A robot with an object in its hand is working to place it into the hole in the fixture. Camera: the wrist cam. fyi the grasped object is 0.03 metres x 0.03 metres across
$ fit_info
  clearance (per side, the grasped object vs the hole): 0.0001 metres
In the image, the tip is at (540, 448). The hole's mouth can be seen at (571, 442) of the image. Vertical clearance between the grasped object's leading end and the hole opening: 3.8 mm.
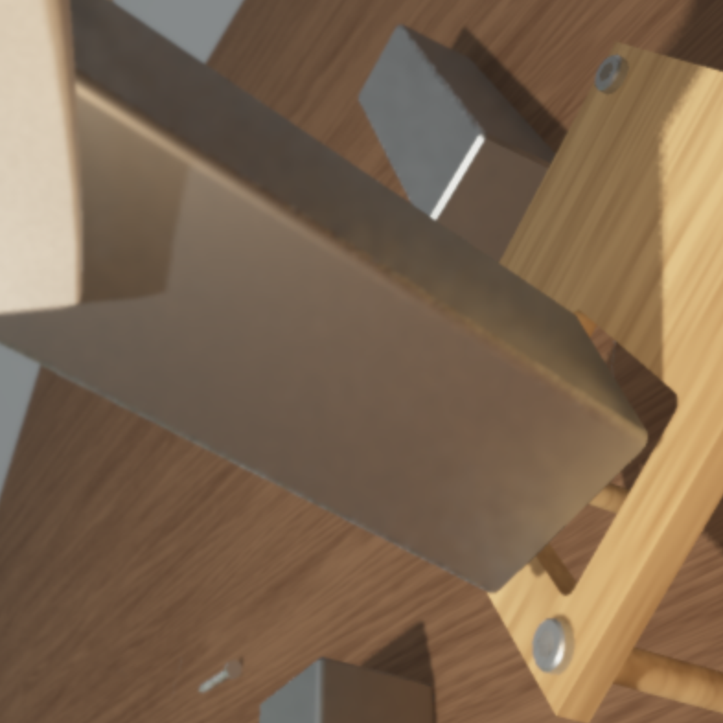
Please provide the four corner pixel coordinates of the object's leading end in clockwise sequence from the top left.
(575, 323), (648, 444), (500, 590), (454, 451)
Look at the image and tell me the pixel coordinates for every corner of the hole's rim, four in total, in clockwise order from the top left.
(575, 306), (683, 398), (566, 602), (482, 476)
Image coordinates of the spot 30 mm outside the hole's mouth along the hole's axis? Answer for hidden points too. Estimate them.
(385, 374)
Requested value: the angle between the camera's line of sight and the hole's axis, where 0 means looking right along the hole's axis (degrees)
55
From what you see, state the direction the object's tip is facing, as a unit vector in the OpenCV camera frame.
[0.77, 0.51, 0.37]
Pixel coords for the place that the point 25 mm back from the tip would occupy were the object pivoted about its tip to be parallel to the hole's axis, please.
(384, 392)
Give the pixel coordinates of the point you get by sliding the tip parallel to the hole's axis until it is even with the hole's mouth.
(562, 456)
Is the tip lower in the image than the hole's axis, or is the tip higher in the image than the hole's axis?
lower
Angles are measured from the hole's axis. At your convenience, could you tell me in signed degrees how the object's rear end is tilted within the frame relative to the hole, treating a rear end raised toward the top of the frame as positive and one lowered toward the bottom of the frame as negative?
+9°
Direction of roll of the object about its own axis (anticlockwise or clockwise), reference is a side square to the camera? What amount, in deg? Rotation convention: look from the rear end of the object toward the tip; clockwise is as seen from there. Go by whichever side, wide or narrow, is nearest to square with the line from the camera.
24 deg clockwise
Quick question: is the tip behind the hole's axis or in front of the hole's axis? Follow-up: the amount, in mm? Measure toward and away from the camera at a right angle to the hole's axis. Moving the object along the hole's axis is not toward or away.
1 mm behind
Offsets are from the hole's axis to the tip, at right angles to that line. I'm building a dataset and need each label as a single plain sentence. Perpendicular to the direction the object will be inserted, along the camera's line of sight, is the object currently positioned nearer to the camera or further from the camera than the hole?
It is positioned further from the camera.
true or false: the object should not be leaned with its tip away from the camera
true
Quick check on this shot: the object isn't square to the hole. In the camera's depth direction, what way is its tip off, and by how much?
Away from the camera, 3°
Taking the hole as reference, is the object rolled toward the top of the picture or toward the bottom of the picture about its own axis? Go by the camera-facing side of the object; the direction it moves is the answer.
down
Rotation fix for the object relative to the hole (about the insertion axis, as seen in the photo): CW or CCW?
CCW
